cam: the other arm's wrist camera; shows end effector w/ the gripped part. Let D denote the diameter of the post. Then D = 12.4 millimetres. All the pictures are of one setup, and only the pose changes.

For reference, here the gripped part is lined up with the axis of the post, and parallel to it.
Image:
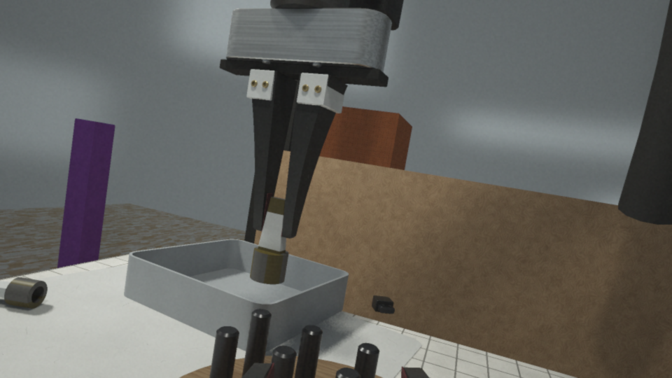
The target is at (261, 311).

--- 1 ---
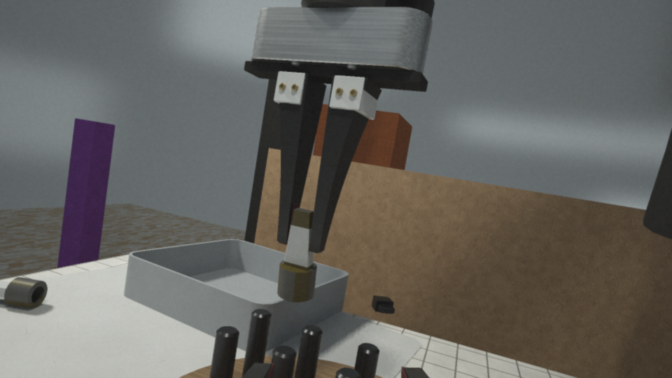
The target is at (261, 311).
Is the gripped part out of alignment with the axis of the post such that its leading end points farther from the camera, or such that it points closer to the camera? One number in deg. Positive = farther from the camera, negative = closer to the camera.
7.3

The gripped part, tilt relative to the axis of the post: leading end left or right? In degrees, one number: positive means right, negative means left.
3.7

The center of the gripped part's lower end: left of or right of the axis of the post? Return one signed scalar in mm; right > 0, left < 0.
18.4

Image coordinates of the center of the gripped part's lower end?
(295, 293)

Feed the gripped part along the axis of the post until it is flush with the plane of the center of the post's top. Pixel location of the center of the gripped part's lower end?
(290, 326)

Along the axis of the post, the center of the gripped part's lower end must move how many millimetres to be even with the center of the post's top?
19.9 mm

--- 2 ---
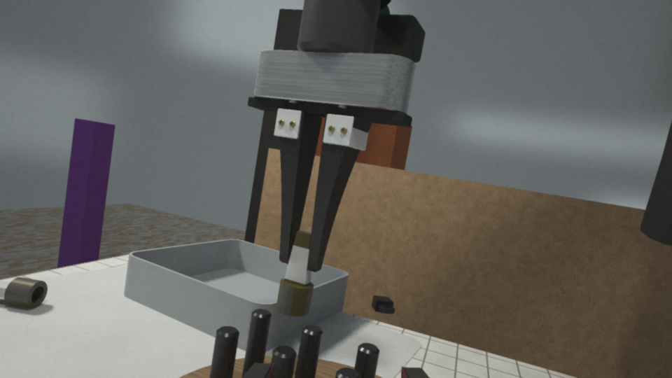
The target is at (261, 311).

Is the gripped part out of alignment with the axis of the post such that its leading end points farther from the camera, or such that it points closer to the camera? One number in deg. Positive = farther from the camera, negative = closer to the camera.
0.0

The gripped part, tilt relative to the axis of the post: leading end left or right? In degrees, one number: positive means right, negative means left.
0.0

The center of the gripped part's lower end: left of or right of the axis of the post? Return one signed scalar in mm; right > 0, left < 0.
19.1

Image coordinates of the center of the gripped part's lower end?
(292, 309)

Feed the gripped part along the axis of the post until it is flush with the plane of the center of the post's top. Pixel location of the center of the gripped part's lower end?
(292, 312)

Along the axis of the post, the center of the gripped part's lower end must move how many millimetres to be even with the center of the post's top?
2.0 mm

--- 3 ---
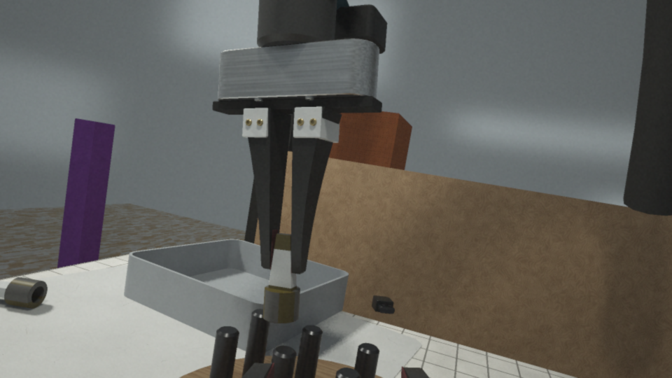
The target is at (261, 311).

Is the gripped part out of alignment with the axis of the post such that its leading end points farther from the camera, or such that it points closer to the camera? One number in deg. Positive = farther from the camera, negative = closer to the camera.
-3.3

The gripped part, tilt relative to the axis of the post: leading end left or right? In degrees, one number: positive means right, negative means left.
5.8

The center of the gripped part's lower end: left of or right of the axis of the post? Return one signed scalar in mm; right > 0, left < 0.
12.1

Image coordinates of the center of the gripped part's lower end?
(280, 317)

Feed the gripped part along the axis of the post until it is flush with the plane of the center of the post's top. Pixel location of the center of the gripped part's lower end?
(280, 319)

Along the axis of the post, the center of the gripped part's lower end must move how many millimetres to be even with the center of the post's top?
1.4 mm

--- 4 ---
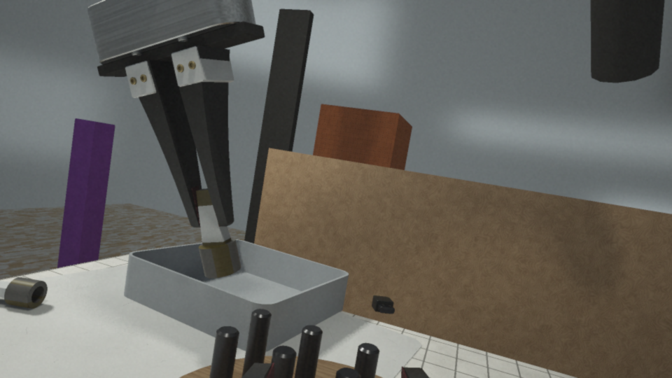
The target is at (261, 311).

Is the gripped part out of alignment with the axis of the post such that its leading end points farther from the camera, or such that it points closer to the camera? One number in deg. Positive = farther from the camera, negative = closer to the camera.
2.8

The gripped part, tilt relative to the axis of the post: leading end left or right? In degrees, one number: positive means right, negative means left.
19.2

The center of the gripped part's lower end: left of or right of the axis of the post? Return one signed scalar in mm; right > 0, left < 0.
-26.9

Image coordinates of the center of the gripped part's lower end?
(223, 271)

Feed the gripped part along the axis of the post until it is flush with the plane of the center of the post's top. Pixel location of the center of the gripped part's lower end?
(217, 309)

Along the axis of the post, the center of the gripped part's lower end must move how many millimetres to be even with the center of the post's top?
23.9 mm

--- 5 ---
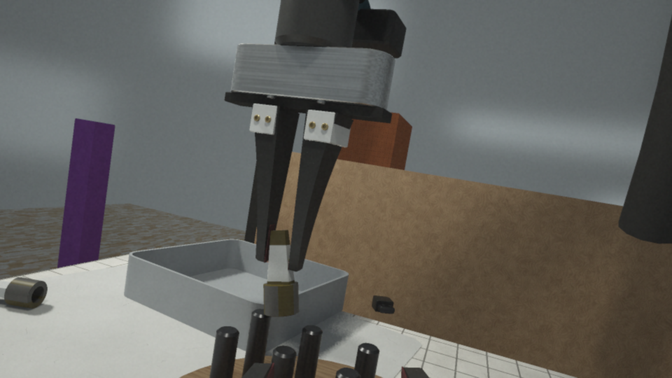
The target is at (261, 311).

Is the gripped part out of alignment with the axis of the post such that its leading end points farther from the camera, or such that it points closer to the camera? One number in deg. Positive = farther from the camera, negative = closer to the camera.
-8.8

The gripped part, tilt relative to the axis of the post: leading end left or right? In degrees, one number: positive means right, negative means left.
10.5

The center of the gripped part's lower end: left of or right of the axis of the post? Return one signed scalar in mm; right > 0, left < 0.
12.2

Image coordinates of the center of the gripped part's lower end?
(281, 312)

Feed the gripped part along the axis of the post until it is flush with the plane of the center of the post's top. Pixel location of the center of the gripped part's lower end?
(281, 316)

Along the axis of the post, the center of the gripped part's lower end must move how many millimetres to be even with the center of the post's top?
2.6 mm

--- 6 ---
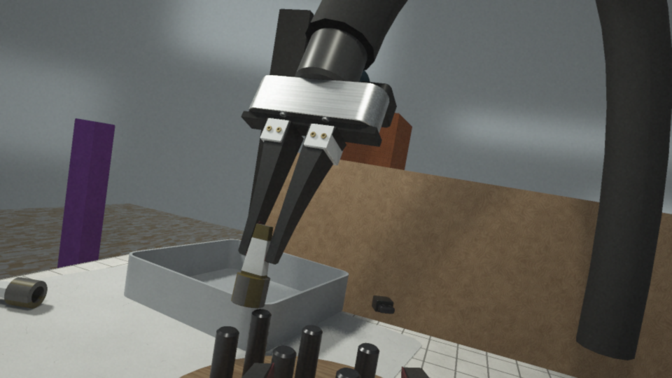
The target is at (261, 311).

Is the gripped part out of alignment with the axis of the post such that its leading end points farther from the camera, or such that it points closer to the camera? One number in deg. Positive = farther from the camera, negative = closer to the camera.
-7.0

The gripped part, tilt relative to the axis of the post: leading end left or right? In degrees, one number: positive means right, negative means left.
-3.5

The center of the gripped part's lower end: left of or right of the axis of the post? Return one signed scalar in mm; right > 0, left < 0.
-9.6

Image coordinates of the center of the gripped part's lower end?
(247, 303)

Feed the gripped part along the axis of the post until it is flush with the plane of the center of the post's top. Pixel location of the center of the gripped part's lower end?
(247, 305)

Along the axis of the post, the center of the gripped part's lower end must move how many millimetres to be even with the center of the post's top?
1.6 mm

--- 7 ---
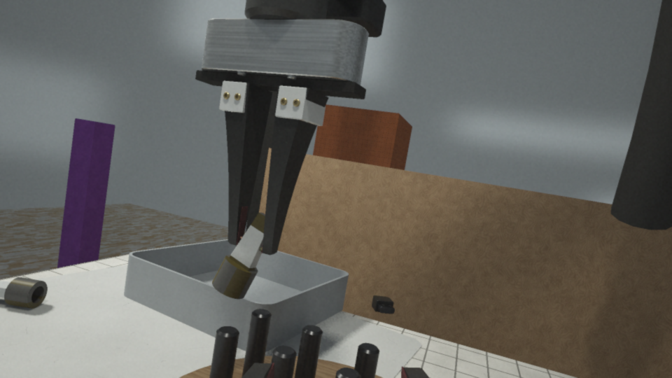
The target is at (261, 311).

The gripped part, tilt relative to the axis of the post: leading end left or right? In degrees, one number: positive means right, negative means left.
-18.7

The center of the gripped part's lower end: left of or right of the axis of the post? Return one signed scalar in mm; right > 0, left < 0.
-22.4

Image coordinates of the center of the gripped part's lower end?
(228, 289)

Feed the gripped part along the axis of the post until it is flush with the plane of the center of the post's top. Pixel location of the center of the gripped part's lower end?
(225, 309)

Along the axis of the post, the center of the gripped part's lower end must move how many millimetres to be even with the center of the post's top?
12.7 mm
